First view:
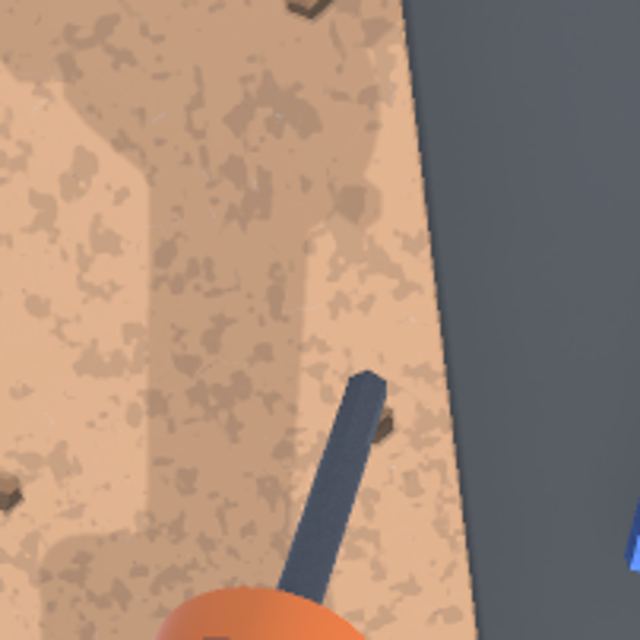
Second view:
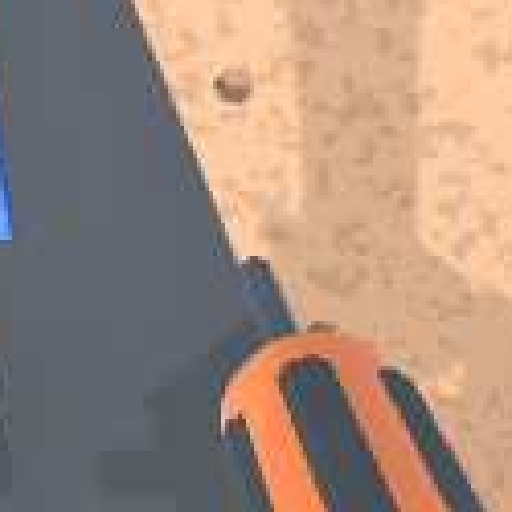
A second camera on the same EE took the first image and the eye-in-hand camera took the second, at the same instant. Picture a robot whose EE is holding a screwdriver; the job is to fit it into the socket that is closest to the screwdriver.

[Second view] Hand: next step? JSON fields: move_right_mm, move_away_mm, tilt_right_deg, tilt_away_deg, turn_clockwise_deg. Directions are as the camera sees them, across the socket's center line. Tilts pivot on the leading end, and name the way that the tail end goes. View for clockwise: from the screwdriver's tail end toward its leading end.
{"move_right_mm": -5.7, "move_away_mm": -11.8, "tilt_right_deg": -11, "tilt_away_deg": 16, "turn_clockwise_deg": -9}
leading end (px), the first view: [368, 386]
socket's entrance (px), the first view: [373, 424]
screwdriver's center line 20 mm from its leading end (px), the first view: [323, 522]
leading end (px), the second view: [254, 269]
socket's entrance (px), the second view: [233, 89]
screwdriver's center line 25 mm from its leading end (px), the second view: [289, 353]
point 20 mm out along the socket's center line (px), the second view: [220, 174]
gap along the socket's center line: 21.8 mm
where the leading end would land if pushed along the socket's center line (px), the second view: [266, 174]
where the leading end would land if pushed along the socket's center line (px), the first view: [353, 303]
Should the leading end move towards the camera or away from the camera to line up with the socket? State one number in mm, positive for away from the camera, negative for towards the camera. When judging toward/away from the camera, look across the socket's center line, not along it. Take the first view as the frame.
13.1
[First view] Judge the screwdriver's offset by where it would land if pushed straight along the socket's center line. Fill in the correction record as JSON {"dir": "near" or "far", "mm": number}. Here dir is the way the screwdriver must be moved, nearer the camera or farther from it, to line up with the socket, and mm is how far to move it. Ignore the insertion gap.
{"dir": "far", "mm": 13.1}
